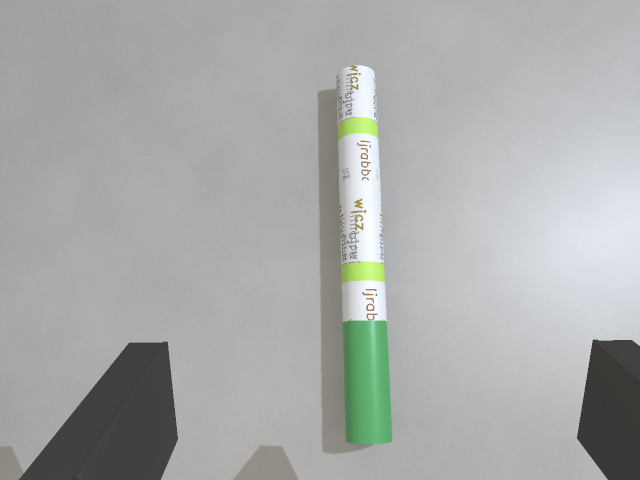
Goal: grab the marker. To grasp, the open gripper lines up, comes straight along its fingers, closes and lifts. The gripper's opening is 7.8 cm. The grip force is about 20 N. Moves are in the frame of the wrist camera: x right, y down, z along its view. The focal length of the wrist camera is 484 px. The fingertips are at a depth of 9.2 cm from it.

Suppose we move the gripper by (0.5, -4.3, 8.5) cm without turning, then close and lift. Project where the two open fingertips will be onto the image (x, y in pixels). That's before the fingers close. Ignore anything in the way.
(256, 202) and (469, 201)

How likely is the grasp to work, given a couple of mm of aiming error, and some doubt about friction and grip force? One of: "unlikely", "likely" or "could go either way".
could go either way

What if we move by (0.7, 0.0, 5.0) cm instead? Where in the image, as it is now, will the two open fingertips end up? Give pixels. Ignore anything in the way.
(247, 338) and (513, 337)

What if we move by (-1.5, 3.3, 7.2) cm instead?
(192, 421) and (423, 420)
